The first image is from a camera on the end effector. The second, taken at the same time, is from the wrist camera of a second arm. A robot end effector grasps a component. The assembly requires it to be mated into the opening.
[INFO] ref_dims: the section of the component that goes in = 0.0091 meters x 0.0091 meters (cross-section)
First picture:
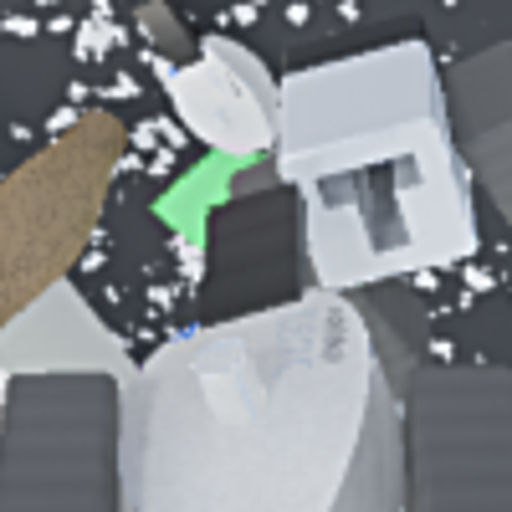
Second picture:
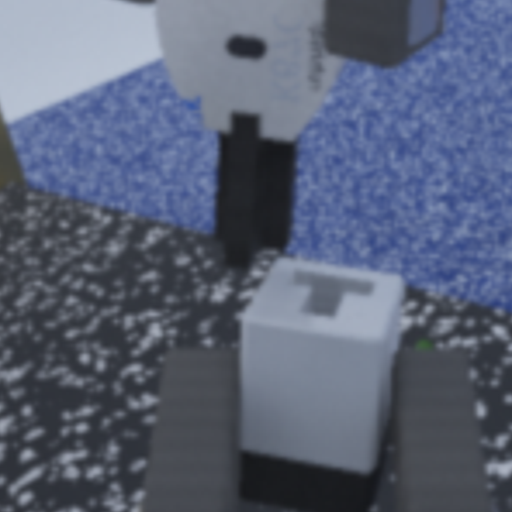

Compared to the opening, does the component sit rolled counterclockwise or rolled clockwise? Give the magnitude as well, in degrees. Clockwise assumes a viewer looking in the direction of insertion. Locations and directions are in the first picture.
counterclockwise, 1°
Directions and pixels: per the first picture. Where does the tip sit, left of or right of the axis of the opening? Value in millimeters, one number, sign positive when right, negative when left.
-10.6
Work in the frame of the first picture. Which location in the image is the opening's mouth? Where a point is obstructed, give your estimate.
[378, 207]
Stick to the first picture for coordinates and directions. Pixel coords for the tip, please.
[268, 229]
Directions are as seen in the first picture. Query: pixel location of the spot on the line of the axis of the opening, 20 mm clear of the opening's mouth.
[386, 333]
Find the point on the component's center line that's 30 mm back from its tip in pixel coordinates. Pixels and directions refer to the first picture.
[263, 435]
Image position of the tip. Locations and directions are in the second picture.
[246, 252]
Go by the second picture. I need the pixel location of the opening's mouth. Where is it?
[326, 294]
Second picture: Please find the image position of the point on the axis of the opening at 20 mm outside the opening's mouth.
[336, 132]
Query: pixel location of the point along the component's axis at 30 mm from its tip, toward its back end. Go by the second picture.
[260, 6]
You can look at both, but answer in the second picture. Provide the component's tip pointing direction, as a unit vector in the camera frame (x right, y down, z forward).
[-0.07, 0.96, 0.27]
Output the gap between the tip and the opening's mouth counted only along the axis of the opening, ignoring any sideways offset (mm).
2.6 mm
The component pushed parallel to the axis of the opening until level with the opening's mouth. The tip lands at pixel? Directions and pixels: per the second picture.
[245, 272]
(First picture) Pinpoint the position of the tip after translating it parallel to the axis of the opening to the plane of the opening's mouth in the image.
[268, 215]
